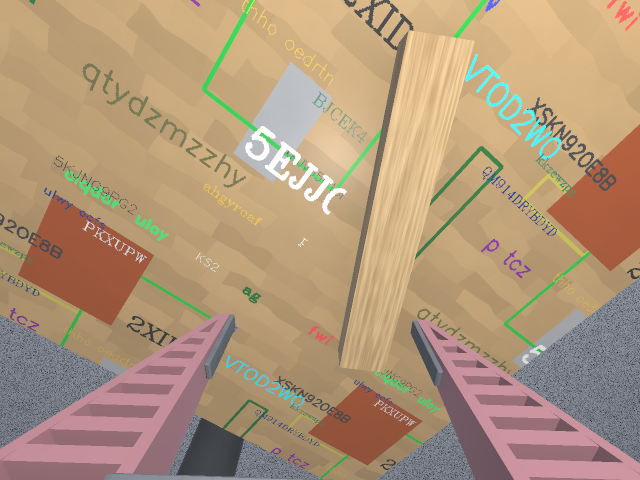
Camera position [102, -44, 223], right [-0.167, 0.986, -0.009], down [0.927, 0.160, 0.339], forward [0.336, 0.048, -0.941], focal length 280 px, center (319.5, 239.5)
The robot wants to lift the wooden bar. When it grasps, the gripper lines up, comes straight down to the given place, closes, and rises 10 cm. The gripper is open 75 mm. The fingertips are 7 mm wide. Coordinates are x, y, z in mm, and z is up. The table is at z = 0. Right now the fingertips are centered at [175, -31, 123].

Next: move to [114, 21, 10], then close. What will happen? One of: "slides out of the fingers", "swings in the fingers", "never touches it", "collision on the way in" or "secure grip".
secure grip

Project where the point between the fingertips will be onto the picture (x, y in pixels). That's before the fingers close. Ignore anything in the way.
[405, 171]

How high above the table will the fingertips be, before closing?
10 mm

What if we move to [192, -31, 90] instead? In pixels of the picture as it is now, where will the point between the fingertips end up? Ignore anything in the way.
[317, 312]

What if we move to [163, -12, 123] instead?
[373, 307]

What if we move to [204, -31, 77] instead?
[314, 316]

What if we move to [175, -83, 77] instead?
[234, 260]
